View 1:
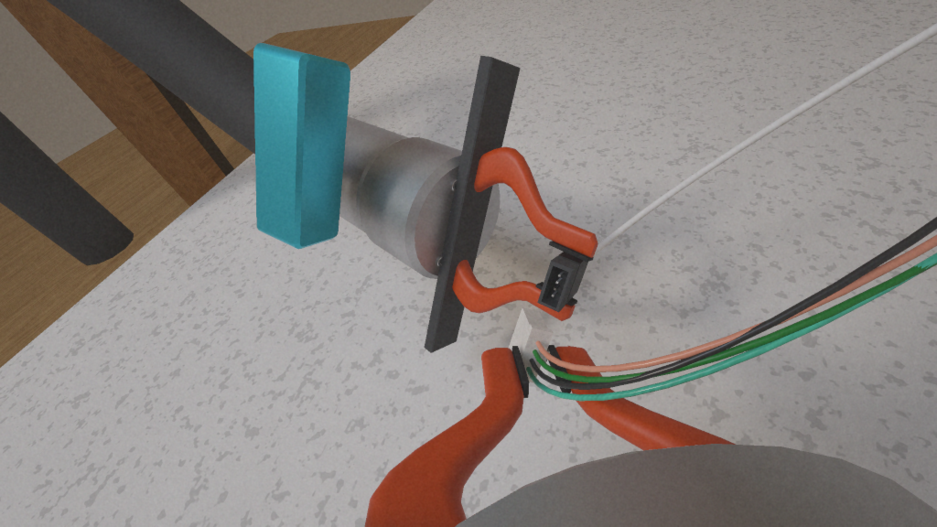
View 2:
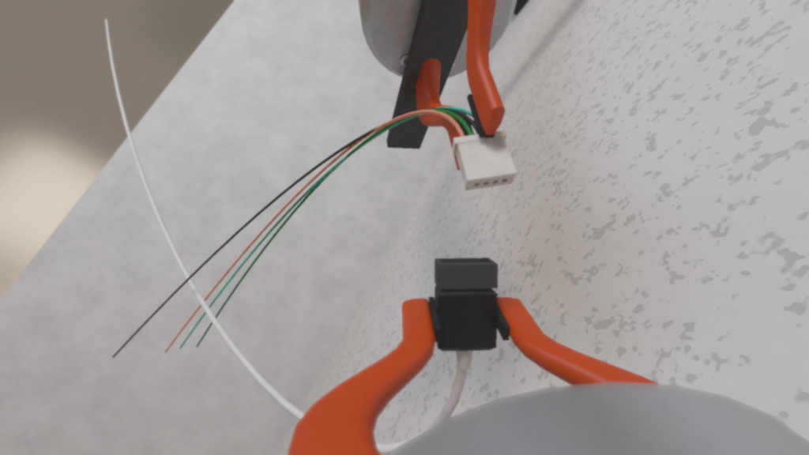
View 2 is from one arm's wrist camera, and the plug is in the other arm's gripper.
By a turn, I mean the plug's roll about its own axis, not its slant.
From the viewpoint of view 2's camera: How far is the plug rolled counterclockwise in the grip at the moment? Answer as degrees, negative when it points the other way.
16
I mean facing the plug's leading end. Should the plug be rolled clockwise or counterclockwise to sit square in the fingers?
Clockwise
